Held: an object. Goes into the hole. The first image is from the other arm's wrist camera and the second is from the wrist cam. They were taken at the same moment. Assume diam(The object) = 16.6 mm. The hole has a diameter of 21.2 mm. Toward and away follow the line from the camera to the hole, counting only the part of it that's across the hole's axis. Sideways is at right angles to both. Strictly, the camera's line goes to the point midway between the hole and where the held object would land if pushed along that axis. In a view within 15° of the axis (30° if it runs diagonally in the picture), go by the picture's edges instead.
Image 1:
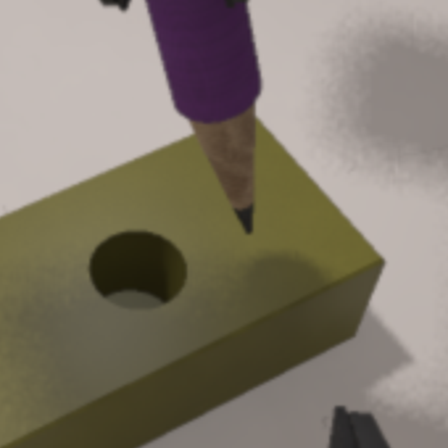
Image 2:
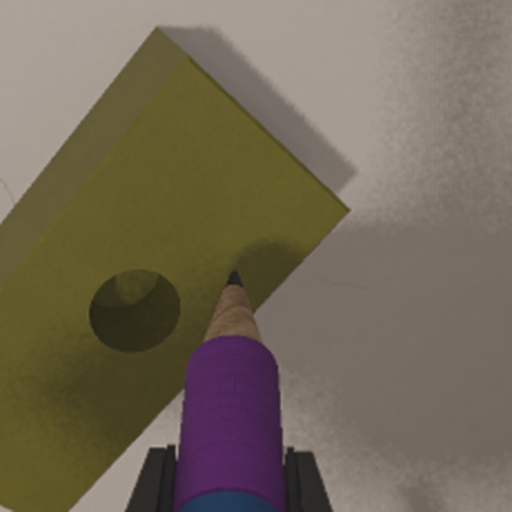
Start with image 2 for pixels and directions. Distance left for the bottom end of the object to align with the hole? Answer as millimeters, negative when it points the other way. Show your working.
Leading end at (234, 273), hole at (135, 312)
Gap along the axis ≈ 8.0 mm
Pushed straight in, it lands at (224, 258)
Its miss has a component of 103.5 px right
Scale that way ≈ 4.43 px/mm
Offset = 103.5 / 4.43 = 23.4 mm
Final answer: 23.4

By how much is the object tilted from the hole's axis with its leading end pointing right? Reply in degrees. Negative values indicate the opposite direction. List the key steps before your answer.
Leading end at (234, 273)
50 mm back along its center line: (231, 408)
If it were straight, that would be at (317, 398)
The difference has a component of 81.2 px left
At about 5.94 px/mm, that's 81.2 / 5.94 = 13.7 mm
Its tail end leans asin(13.7 / 50) = 16° that way, so its leading end points right
Final answer: 16

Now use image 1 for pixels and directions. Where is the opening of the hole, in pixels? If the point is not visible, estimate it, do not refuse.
(138, 269)

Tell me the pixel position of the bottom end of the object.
(249, 231)

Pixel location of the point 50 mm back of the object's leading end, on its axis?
(206, 46)

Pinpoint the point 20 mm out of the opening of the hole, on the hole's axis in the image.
(144, 209)

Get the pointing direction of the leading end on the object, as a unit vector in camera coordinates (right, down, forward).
[0.27, 0.57, 0.78]

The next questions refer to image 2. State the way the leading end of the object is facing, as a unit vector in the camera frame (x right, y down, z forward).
[0.06, -0.58, 0.81]

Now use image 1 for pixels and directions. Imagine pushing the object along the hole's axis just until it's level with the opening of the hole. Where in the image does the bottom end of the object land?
(243, 254)

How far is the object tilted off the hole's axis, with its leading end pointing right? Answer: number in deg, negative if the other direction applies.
17

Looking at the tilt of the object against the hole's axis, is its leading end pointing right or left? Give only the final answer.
right

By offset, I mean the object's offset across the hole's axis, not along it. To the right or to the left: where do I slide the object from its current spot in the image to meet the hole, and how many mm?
To the left, 21.8 mm

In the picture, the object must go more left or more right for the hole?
More left
